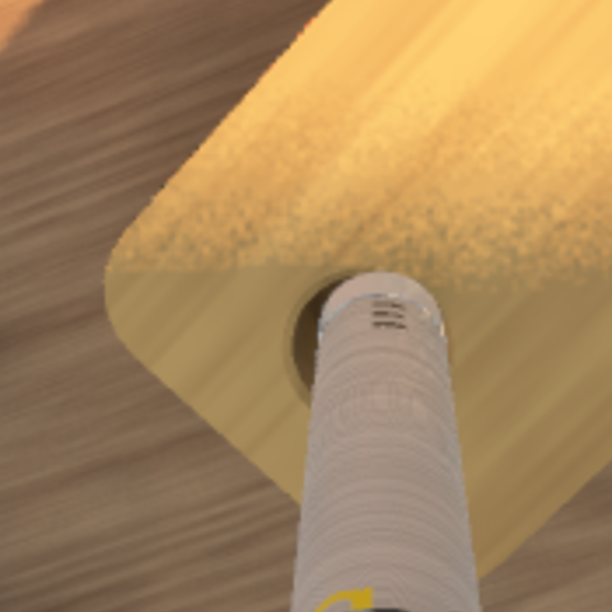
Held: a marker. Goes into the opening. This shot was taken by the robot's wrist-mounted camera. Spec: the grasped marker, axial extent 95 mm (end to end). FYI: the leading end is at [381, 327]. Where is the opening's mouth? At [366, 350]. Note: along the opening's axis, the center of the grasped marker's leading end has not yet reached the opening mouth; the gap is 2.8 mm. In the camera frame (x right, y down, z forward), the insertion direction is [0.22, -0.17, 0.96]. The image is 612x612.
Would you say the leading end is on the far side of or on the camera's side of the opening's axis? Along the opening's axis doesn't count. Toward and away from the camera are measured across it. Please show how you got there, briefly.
Leading end at [381, 327], opening at [366, 350]
Gap along the axis ≈ 2.8 mm
Pushed straight in, it lands at [382, 320]
Its miss has a component of 32.1 px towards the camera
Scale that way ≈ 9.44 px/mm
Offset = 32.1 / 9.44 = 3.4 mm
So: Camera's side
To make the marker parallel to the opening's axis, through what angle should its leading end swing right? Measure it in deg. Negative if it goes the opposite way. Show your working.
Leading end at [381, 327]
50 mm back along its center line: [384, 534]
If it were straight, that would be at [359, 508]
The difference has a component of 27.7 px right
At about 14.11 px/mm, that's 27.7 / 14.11 = 2.0 mm
Its rear end leans asin(2.0 / 50) = 2° that way, so its leading end points left
So: +2
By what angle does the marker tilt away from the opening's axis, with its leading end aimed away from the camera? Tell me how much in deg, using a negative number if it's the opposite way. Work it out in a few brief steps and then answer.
If it were straight, the marker would be seen about 15° from end-on
It's seen about 17° from end-on
Its rear end leans 17 - 15 = 2° away from the camera, so its leading end points towards the camera
So: -2
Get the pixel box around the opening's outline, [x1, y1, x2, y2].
[291, 277, 443, 421]
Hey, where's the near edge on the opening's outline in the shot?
[376, 278]
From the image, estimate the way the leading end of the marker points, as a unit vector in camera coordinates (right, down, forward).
[0.18, -0.21, 0.96]
